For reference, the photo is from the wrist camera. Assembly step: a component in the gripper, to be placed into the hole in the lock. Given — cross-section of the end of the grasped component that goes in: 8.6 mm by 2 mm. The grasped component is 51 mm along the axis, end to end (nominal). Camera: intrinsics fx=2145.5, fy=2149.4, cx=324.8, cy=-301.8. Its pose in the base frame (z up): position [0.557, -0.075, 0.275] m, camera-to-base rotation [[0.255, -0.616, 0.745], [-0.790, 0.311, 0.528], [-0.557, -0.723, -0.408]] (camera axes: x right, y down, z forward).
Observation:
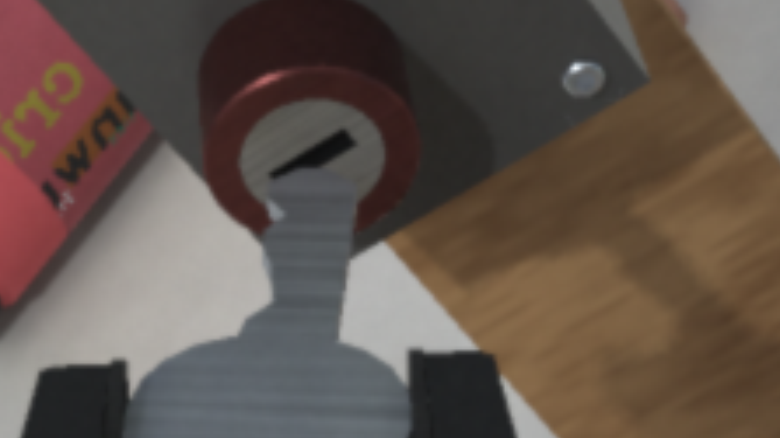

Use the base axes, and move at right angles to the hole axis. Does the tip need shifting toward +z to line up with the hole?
no
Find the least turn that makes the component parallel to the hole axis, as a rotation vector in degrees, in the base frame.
[6, -12, 3]
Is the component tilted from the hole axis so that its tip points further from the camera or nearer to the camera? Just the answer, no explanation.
further
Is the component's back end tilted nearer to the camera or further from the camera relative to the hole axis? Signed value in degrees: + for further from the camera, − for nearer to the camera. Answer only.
-10.7
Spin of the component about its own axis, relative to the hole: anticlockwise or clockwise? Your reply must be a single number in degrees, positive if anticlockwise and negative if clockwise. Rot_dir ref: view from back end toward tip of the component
-32.9
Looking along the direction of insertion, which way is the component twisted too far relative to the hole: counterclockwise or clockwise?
clockwise
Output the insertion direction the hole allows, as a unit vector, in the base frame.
[0.91, 0.41, 0.00]
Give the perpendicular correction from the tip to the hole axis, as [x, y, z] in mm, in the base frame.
[-0.9, 2.0, -4.2]
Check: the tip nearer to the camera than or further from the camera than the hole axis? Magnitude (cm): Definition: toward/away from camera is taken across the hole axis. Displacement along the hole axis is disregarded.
0.47 cm nearer
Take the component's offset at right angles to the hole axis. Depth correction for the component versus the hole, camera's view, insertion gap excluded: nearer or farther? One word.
farther
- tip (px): [315, 177]
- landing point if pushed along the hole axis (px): [307, 121]
